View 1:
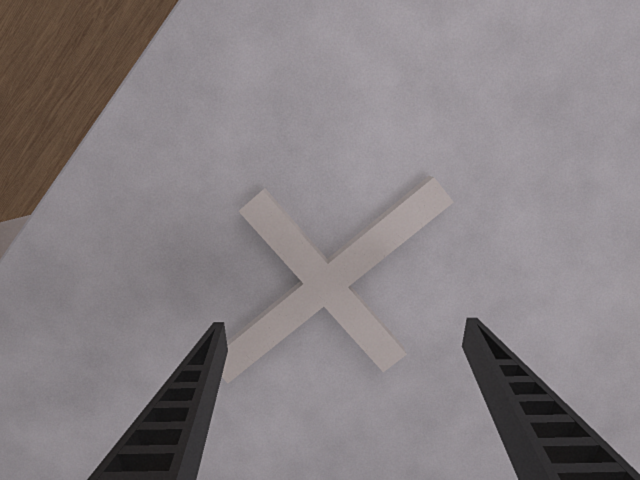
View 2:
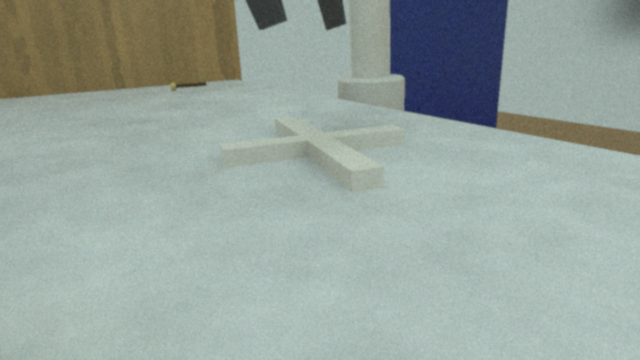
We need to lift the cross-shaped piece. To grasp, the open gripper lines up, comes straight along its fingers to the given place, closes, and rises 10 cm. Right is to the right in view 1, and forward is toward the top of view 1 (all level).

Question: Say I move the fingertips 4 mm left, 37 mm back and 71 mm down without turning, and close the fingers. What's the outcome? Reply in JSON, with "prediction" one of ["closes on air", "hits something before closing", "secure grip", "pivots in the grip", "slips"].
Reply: {"prediction": "hits something before closing"}
